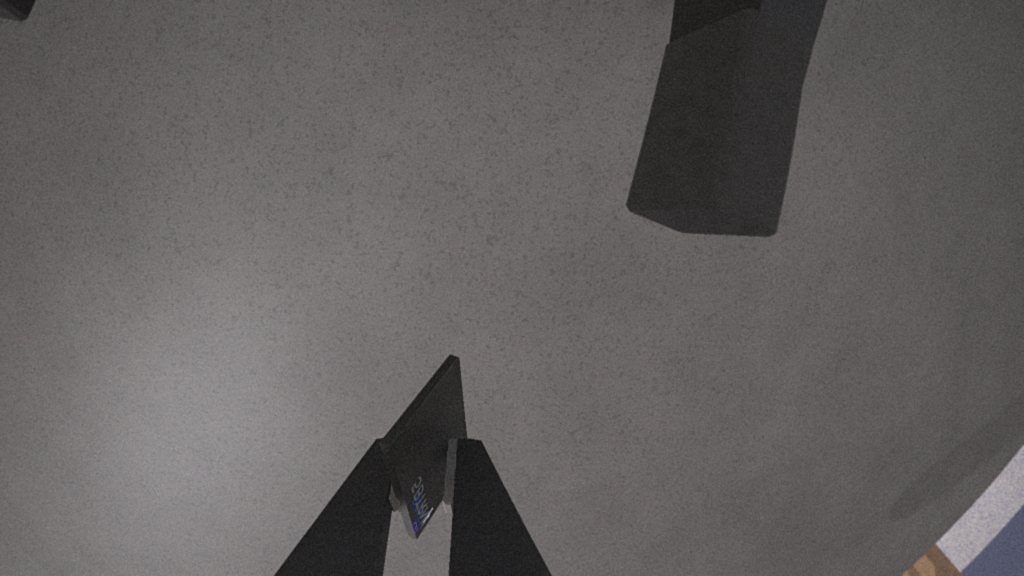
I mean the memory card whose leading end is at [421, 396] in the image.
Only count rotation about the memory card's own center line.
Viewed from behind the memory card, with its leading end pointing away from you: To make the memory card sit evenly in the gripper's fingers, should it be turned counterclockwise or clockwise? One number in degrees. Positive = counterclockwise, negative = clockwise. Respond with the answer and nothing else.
-25

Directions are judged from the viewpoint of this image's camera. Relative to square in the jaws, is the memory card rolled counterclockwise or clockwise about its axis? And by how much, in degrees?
clockwise, 25 degrees

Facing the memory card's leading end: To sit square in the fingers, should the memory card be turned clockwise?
no

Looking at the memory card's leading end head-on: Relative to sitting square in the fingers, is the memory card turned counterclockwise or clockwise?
clockwise
